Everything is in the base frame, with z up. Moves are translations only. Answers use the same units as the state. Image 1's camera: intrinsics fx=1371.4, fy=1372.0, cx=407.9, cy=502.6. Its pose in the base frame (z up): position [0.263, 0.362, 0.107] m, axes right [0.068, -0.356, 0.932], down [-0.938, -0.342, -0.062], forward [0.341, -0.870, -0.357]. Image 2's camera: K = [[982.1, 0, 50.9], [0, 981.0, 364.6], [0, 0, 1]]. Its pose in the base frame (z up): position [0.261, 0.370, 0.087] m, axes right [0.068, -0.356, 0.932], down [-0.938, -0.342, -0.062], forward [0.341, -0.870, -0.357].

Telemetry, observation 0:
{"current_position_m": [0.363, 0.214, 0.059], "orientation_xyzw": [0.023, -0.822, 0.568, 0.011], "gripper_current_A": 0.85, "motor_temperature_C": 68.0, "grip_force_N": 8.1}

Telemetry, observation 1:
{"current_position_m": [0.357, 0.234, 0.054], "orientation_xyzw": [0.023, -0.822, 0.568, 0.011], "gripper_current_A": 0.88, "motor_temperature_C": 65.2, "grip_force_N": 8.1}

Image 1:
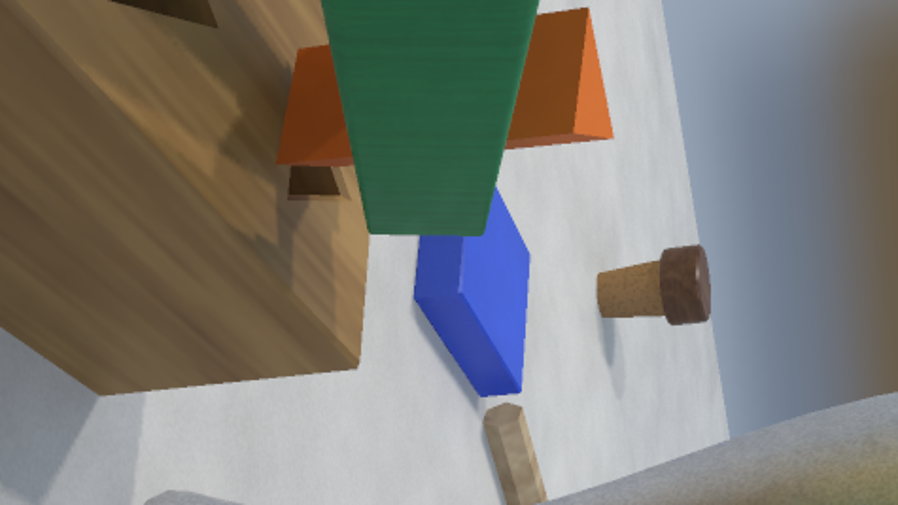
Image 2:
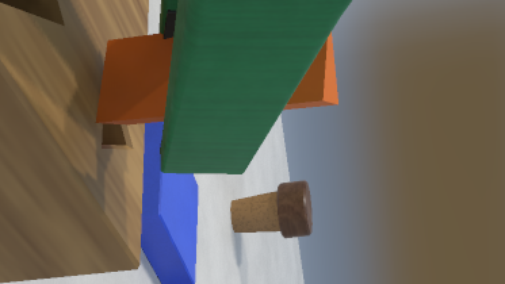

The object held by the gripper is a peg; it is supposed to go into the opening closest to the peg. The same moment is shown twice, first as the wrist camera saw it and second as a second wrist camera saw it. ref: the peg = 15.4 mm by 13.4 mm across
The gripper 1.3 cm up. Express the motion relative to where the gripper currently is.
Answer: [0.000, 0.000, 0.013]
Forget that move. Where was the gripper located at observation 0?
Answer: [0.363, 0.214, 0.059]
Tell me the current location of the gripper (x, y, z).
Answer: [0.357, 0.234, 0.054]
